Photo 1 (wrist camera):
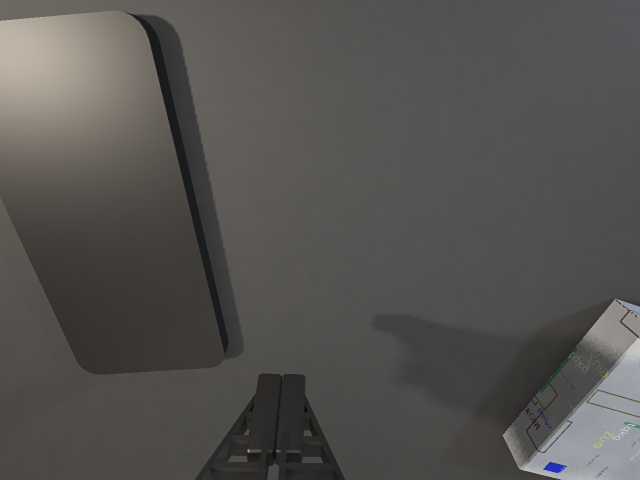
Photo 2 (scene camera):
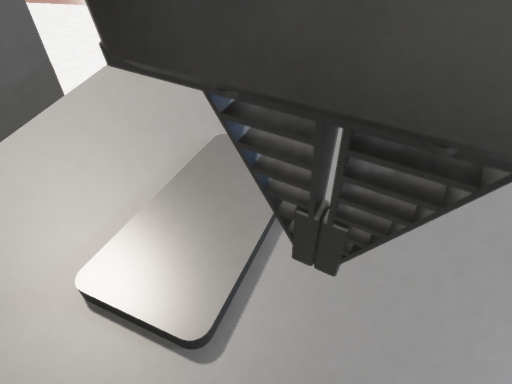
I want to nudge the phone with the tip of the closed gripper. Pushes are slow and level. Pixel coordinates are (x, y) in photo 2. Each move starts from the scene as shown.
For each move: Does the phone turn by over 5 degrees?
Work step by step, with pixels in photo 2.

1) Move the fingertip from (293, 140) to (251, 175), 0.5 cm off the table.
Center of mass: (213, 209)
The line of the push goes through the center of mass.
That leaves almost no lever to turn it.
Answer: No

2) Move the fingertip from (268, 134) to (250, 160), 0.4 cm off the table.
Center of mass: (213, 209)
Looking along the push, its line passes 0.1 cm left of the center of mass.
That leaves almost no lever to turn it.
Answer: No

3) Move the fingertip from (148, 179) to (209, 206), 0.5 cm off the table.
Center of mass: (213, 209)
Looking along the push, its line passes 0.1 cm left of the center of mass.
That leaves almost no lever to turn it.
Answer: No

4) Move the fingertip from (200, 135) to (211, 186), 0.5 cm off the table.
Center of mass: (213, 209)
Looking along the push, its line passes 0.2 cm left of the center of mass.
The fingertip meets that side 53° from head-on, so it slides along it, and the force ends up left of the center of mass.
That turns it clockwise.
Answer: Yes

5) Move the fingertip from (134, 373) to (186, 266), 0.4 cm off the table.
Center of mass: (213, 209)
The line of the push goes through the center of mass.
That leaves almost no lever to turn it.
Answer: No

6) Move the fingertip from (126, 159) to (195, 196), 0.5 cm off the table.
Center of mass: (213, 209)
Looking along the push, its line passes 0.2 cm left of the center of mass.
That leaves almost no lever to turn it.
Answer: No
